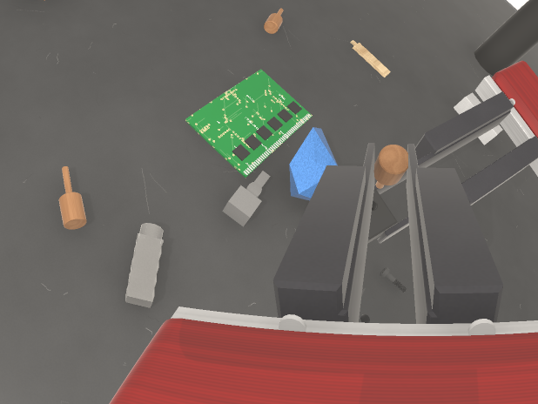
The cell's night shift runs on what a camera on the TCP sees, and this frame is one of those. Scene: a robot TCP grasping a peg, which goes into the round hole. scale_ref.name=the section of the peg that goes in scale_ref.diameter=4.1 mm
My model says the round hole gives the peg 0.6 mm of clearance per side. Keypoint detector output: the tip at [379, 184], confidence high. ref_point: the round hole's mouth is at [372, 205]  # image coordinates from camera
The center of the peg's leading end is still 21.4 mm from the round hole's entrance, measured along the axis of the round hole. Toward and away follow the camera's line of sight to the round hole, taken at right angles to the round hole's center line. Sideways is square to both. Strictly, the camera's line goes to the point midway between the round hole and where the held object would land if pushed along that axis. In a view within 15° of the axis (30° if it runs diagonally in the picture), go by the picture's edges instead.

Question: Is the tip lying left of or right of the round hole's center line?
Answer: Left

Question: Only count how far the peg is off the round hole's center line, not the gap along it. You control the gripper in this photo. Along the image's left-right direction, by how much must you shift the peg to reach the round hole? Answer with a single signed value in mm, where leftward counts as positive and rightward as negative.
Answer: -2.3 mm

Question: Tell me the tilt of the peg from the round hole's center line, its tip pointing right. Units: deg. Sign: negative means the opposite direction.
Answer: 0

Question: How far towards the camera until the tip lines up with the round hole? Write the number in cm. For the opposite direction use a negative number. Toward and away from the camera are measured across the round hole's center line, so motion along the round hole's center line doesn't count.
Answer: 0.38

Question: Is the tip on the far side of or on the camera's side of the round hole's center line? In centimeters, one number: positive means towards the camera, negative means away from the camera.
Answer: -0.38
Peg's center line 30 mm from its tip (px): [392, 163]
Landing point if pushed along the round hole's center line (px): [372, 197]
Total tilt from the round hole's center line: 1°
